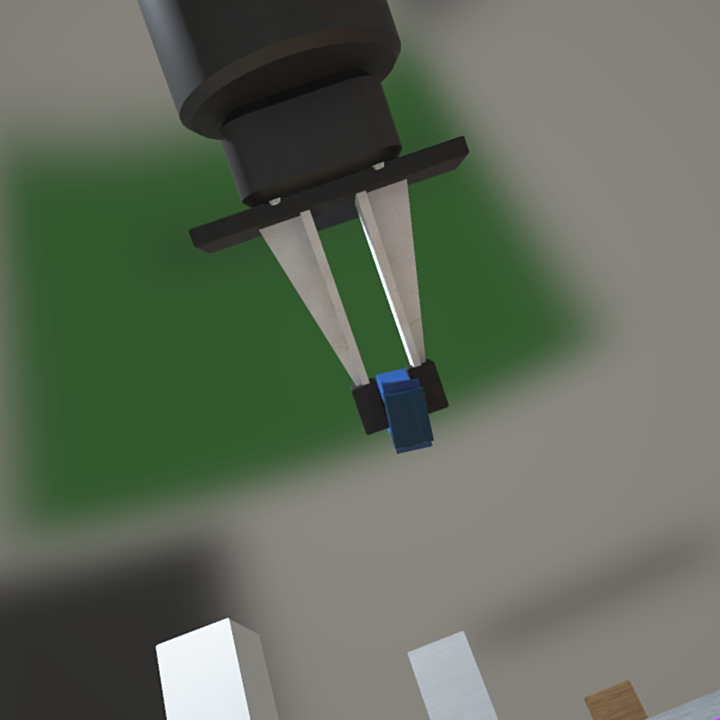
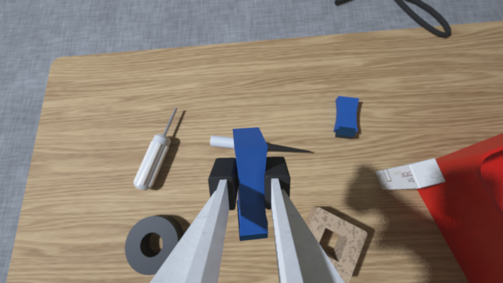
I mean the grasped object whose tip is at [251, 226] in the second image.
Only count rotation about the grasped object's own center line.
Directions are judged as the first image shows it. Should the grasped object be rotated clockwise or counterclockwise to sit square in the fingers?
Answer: counterclockwise
